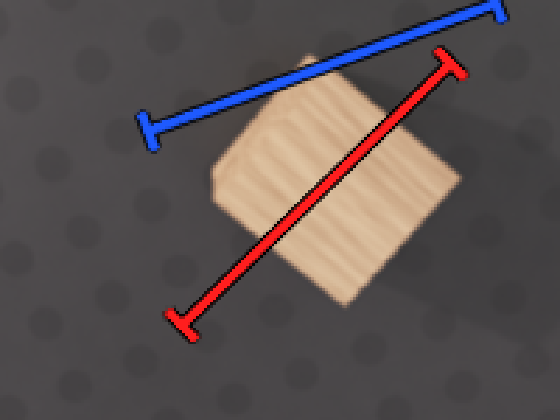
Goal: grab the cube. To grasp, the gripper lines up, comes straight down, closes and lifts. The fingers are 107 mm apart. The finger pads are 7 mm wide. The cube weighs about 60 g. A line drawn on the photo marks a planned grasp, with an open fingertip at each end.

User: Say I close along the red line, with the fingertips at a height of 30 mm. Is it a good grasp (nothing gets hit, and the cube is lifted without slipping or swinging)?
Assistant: Yes.
